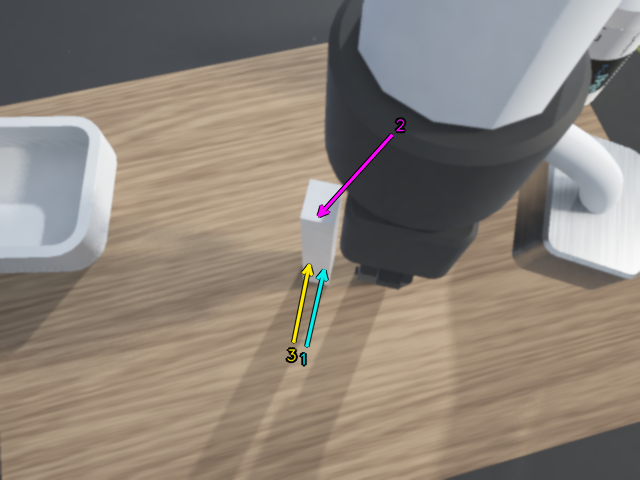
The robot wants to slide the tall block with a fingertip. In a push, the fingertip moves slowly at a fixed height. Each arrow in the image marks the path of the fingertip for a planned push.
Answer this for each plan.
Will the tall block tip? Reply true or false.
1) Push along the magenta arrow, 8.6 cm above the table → true
